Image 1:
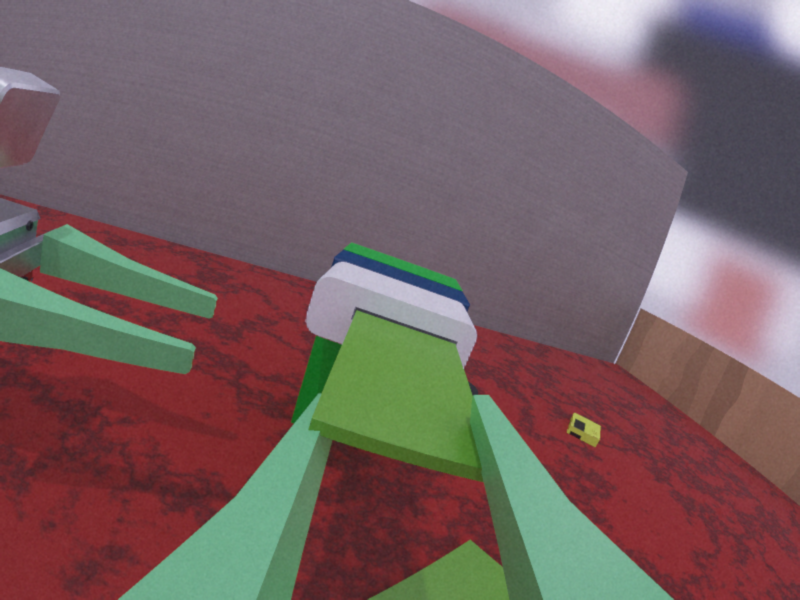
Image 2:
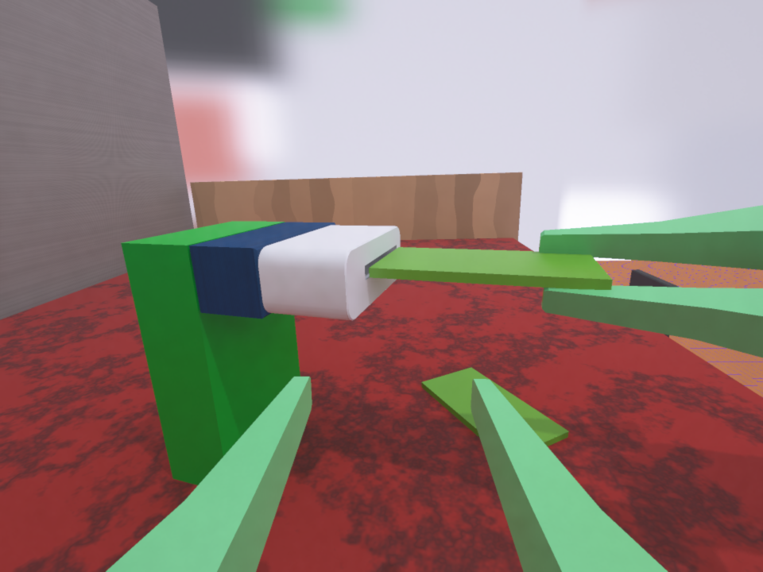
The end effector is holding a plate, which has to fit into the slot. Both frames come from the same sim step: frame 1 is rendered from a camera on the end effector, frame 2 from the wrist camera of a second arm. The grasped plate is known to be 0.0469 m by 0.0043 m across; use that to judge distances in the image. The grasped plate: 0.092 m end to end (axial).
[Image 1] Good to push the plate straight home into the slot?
Yes. It's lined up and straight, so push it straight in.
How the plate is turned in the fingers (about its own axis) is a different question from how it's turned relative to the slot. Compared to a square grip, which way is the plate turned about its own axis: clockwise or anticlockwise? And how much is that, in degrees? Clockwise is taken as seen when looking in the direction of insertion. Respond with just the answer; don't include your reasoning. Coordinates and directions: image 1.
clockwise, 19 degrees
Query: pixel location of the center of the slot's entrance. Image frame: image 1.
(404, 330)
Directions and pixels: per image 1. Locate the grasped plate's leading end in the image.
(405, 331)
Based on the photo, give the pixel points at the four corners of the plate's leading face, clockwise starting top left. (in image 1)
(356, 310), (455, 344), (452, 352), (353, 319)
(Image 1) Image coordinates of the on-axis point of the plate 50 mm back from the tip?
(404, 380)
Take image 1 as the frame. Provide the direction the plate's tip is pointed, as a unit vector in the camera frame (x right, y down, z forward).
[0.03, -0.25, 0.97]
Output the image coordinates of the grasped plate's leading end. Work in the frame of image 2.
(385, 260)
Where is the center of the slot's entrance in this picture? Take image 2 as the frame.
(382, 260)
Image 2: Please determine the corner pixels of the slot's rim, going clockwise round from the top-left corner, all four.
(364, 265), (396, 244), (396, 256), (365, 280)
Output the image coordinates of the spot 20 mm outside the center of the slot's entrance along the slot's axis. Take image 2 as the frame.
(423, 262)
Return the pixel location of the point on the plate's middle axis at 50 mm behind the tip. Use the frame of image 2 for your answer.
(492, 265)
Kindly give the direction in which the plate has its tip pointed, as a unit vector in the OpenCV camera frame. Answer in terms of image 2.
[-0.95, -0.06, 0.30]
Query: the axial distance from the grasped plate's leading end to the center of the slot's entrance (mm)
1 mm
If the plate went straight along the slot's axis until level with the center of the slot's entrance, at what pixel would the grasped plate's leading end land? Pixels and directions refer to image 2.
(382, 260)
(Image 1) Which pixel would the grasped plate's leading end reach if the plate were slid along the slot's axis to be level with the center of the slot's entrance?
(405, 330)
